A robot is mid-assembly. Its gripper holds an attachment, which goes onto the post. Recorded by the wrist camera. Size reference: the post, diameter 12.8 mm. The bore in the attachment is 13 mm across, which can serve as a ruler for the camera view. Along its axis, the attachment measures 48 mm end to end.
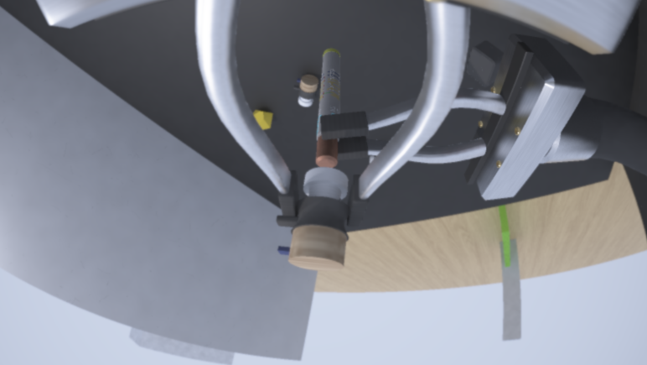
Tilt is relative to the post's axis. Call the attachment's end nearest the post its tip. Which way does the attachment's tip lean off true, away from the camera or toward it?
Toward

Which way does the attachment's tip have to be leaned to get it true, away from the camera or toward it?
Away

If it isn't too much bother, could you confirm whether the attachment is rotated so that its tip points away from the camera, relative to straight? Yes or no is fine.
No

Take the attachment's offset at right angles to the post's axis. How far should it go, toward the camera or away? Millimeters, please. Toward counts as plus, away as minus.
-4.4 mm

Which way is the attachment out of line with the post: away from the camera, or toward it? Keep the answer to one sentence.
It is out of line toward the camera.

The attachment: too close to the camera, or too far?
Too close

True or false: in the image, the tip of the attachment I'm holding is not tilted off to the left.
True

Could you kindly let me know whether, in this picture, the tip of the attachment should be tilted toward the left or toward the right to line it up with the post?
The tip should be tilted toward the left.
